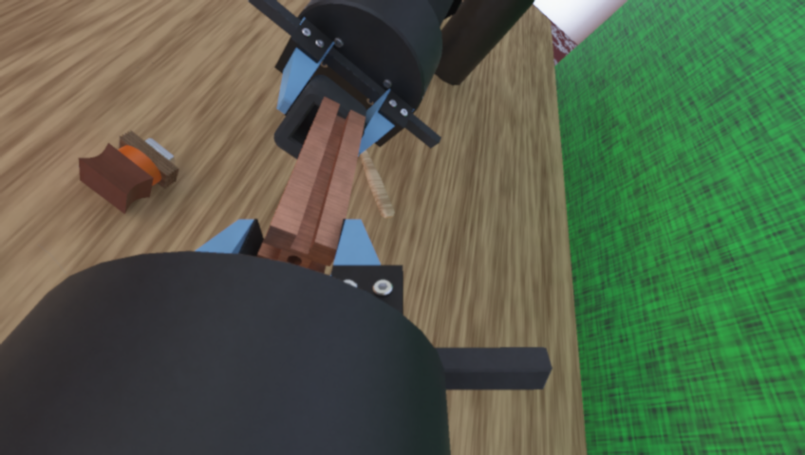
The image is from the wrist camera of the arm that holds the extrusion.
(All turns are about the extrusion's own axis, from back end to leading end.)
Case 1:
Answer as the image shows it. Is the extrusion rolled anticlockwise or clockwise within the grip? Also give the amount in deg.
Clockwise, 28.9°

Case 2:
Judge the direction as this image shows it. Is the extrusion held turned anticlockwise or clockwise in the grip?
Clockwise

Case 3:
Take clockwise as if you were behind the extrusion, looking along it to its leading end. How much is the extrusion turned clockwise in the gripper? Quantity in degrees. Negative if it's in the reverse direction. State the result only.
28.9
